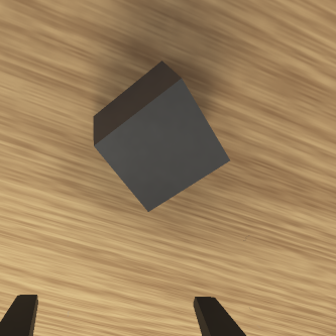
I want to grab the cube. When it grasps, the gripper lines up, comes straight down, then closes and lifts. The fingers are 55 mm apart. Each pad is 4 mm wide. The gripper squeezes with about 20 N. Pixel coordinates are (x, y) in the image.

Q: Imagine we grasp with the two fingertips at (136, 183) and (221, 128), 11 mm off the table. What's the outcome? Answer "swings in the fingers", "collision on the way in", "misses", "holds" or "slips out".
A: holds
